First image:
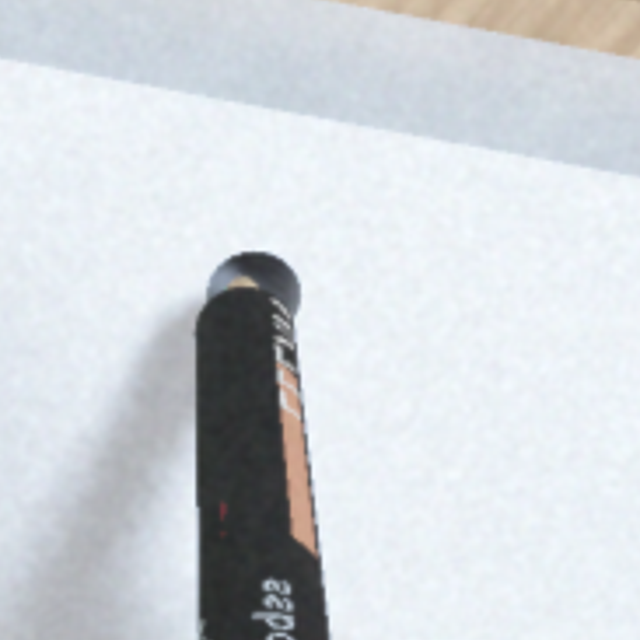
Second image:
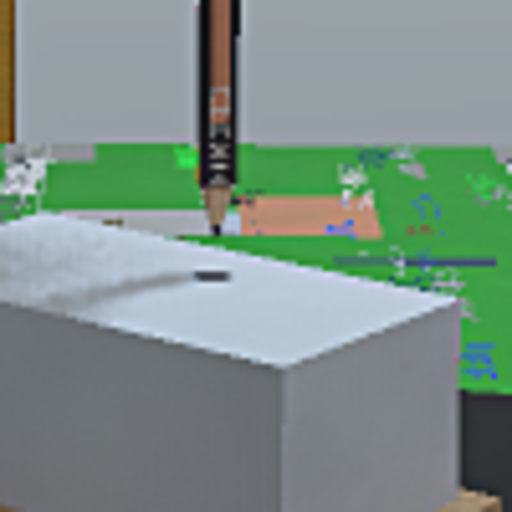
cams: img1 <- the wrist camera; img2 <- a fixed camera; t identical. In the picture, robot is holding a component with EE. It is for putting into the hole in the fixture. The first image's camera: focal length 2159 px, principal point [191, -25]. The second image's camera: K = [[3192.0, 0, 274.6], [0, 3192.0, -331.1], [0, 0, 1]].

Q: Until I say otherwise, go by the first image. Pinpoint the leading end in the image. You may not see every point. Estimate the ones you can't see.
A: [241, 277]

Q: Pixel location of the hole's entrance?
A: [253, 295]

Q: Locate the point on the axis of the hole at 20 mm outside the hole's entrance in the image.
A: [261, 398]

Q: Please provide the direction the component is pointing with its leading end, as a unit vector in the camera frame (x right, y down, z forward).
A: [0.00, -0.27, 0.96]

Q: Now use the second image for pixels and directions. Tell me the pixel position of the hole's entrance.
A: [211, 276]

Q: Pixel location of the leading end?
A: [216, 238]

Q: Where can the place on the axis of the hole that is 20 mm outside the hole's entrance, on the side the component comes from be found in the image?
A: [212, 174]

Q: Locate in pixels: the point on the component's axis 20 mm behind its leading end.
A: [217, 136]

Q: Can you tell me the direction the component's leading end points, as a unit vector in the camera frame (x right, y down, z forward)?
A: [-0.01, 1.00, 0.08]

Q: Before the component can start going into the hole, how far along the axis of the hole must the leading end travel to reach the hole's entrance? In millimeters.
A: 6.3 mm

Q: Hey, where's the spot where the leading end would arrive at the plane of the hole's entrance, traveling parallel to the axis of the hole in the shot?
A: [215, 269]

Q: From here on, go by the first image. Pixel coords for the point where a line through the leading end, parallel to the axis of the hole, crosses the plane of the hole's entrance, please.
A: [239, 248]

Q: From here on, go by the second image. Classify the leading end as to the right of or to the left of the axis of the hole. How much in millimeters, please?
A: 0.8 mm right

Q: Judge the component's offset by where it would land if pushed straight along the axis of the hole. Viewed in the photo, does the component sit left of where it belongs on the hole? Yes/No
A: No

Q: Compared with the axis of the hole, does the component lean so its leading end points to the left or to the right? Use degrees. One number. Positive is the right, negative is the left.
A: 0

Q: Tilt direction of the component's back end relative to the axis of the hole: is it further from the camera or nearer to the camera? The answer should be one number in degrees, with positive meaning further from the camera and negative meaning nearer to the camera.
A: 0

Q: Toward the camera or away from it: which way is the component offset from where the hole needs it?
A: Away

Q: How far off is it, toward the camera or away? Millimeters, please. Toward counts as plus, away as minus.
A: -4.5 mm

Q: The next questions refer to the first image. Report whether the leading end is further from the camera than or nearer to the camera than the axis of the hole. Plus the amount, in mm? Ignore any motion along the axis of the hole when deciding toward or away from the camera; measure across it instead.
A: 4.5 mm nearer

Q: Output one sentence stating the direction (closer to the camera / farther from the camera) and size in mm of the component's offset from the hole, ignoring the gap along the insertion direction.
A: The component is 4.5 mm closer to the camera.
